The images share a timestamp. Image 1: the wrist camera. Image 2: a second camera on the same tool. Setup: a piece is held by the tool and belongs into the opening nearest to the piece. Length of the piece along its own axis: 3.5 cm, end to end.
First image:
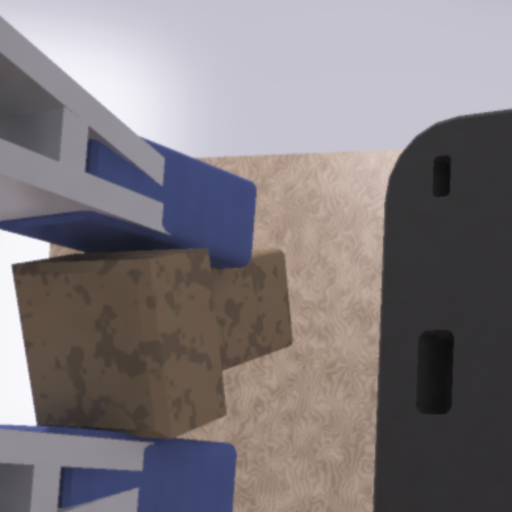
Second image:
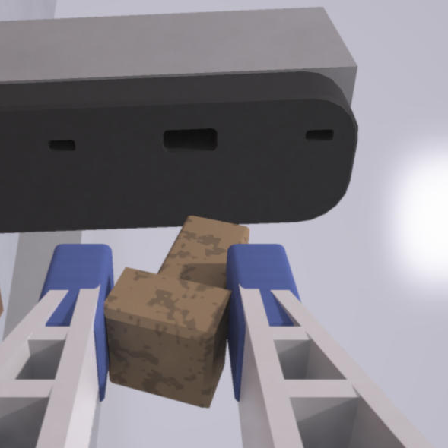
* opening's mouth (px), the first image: (434, 372)
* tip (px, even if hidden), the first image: (275, 297)
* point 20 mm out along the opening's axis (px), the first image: (378, 353)
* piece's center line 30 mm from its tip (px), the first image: (117, 342)
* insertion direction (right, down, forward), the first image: [0.44, 0.08, 0.90]
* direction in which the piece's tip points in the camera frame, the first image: [0.43, -0.26, 0.86]
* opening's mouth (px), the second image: (190, 140)
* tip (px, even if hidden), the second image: (218, 228)
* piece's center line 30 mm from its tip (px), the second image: (166, 340)
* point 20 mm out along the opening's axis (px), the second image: (193, 186)
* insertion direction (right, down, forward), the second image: [-0.01, -0.68, 0.74]
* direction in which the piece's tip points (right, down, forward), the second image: [0.32, -0.64, 0.69]
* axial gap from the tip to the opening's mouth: 40.8 mm
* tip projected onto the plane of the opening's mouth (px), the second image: (206, 124)
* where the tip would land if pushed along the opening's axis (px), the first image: (412, 347)
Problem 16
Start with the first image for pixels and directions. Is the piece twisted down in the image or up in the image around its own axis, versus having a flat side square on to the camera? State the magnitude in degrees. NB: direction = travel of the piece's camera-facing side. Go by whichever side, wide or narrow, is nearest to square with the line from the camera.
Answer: down, 13°
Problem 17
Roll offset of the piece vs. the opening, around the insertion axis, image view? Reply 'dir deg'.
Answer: cw 2
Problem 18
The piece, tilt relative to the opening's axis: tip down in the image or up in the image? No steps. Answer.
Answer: up
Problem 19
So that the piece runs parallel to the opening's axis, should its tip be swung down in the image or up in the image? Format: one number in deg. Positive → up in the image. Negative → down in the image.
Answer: -18
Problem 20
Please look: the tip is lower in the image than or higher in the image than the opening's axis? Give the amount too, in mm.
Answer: higher, 2.6 mm
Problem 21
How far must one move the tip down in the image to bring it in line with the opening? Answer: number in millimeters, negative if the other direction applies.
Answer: 2.6
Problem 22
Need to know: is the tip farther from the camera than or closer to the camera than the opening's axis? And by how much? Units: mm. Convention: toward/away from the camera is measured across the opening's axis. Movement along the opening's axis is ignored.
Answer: farther, 5.0 mm
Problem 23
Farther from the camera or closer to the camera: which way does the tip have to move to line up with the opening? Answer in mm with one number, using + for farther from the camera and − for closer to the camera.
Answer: -5.0
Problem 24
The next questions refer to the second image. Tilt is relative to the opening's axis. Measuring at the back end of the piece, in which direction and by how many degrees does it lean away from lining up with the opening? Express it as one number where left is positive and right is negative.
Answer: +19°
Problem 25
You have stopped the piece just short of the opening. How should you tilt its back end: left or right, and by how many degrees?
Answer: Right, 19°
